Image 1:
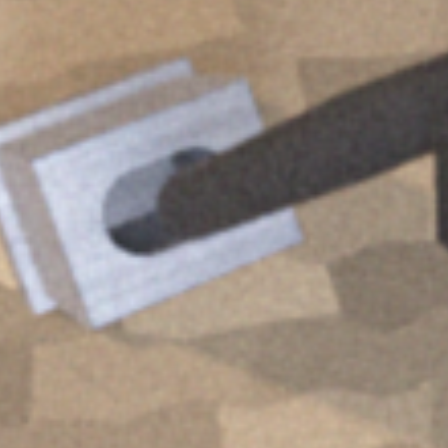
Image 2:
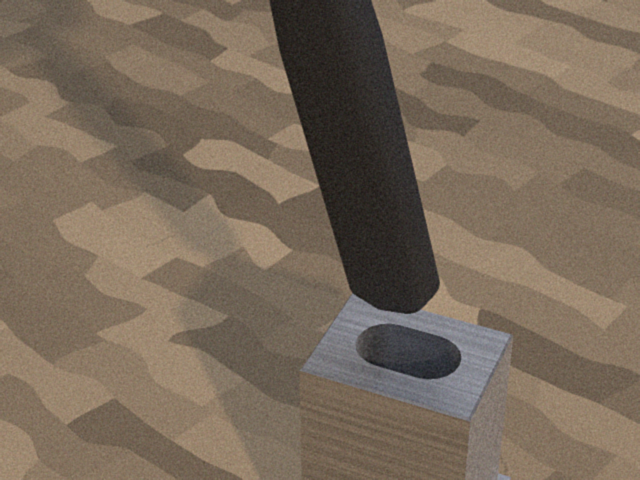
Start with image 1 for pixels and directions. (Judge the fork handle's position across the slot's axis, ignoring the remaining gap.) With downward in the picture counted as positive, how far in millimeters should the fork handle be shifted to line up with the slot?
+0.9 mm
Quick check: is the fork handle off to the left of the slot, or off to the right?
It's off to the right.
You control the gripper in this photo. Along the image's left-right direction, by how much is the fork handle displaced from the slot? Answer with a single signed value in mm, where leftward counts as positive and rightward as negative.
-1.7 mm
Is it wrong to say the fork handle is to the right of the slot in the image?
No
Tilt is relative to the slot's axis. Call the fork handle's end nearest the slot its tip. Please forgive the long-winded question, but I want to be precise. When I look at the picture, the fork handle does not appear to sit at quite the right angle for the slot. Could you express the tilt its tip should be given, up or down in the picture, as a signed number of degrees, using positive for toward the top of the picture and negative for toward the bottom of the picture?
+12°
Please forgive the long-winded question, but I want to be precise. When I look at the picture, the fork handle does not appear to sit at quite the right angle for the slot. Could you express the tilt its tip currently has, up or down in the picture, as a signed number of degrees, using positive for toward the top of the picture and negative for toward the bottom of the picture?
-12°
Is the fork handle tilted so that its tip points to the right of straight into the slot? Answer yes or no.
no
